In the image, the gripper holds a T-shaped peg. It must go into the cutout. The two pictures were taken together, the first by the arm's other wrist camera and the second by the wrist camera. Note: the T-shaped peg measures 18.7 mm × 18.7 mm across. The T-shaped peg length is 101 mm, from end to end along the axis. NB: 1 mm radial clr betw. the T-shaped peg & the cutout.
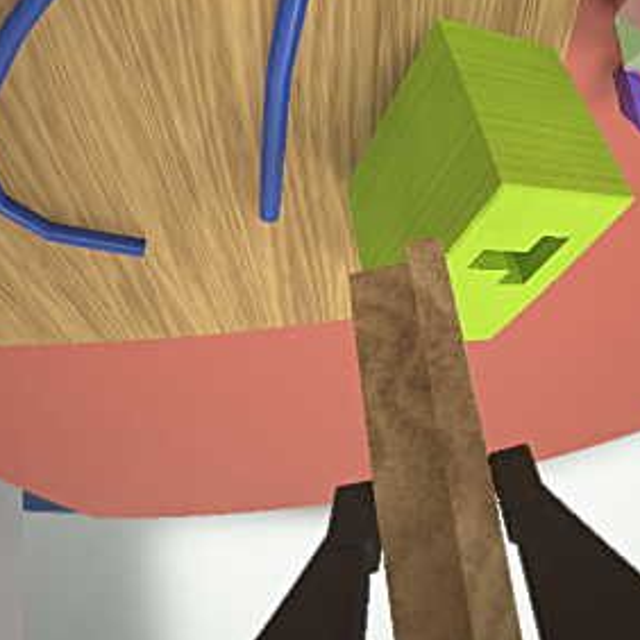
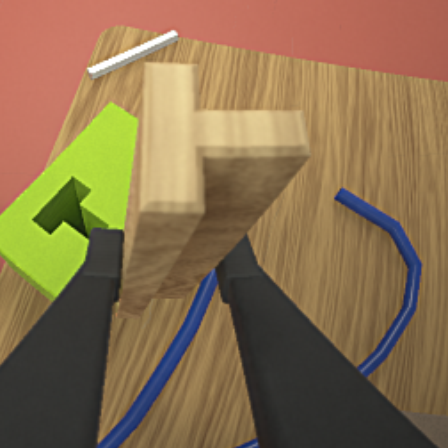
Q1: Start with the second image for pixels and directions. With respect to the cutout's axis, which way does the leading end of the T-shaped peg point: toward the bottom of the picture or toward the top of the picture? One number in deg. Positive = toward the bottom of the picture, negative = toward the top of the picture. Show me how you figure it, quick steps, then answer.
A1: Leading end at (150, 289)
50 mm back along its center line: (172, 247)
If it were straight, that would be at (161, 246)
The difference has a component of 2.1 px toward the bottom of the picture
At about 4.69 px/mm, that's 2.1 / 4.69 = 0.4 mm
Its back end leans asin(0.4 / 50) = 0° that way
Answer: 0

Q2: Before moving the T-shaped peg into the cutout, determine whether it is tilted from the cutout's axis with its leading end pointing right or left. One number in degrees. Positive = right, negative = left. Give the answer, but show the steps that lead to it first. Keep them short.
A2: Leading end at (150, 289)
50 mm back along its center line: (172, 247)
If it were straight, that would be at (161, 246)
The difference has a component of 10.8 px right
At about 5.12 px/mm, that's 10.8 / 5.12 = 2.1 mm
Its back end leans asin(2.1 / 50) = 2° that way, so its leading end points left
Answer: -2

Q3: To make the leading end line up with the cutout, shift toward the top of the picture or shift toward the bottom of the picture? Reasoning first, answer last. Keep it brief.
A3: Leading end at (150, 289), cutout at (76, 216)
Gap along the axis ≈ 7.9 mm
Pushed straight in, it lands at (149, 293)
Its miss has a component of 78.4 px toward the bottom of the picture
Scale that way ≈ 2.97 px/mm
Offset = 78.4 / 2.97 = 26.4 mm
Answer: Up

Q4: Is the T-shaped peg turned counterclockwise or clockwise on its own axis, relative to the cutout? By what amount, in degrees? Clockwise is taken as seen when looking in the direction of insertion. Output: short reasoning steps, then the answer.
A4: Across its leading end, its midline runs from (120, 287) to (180, 289)
Matched to the cutout, that would run from (126, 272) to (174, 305)
So it's rolled about 34° counterclockwise
Answer: 34 deg counterclockwise
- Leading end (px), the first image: (398, 268)
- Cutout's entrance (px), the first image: (511, 261)
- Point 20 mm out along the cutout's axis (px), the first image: (537, 337)
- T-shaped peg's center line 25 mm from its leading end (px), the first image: (418, 390)
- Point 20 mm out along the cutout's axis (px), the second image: (70, 194)
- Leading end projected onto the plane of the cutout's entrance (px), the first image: (391, 235)
